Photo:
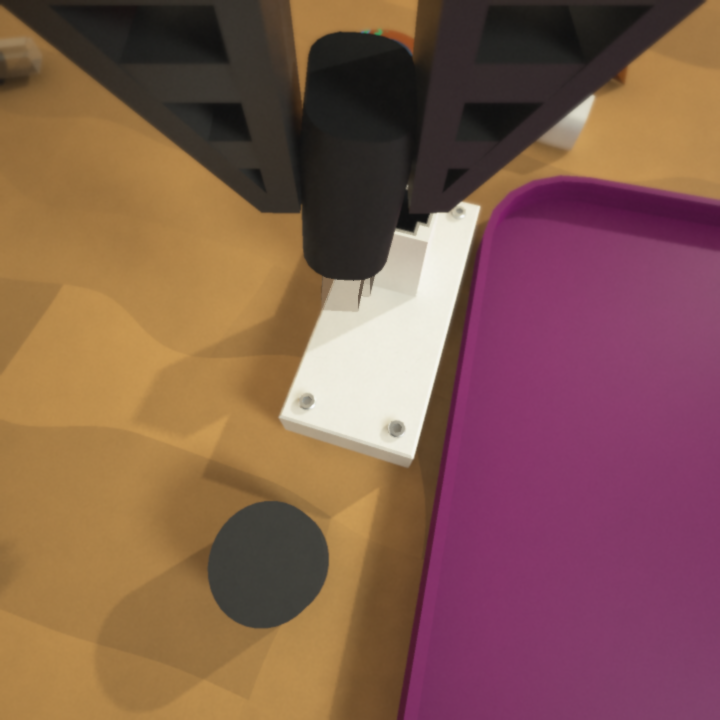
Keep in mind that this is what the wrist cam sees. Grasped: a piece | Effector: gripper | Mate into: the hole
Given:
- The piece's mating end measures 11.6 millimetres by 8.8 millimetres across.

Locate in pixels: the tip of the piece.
[340, 283]
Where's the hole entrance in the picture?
[405, 209]
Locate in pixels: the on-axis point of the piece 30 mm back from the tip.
[354, 152]
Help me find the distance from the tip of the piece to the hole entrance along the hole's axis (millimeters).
11 mm
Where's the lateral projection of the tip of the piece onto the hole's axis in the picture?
[410, 173]
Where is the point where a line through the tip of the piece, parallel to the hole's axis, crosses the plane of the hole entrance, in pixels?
[342, 313]
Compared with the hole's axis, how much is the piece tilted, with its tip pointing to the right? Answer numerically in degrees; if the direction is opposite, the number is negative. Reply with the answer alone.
-6
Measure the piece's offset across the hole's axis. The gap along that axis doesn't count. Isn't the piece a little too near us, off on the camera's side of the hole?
Yes
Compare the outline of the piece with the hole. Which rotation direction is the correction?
Clockwise
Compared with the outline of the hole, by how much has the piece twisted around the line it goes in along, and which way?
Anticlockwise, 17°.
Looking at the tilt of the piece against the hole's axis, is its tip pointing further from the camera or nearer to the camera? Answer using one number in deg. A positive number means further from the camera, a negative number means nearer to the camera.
1
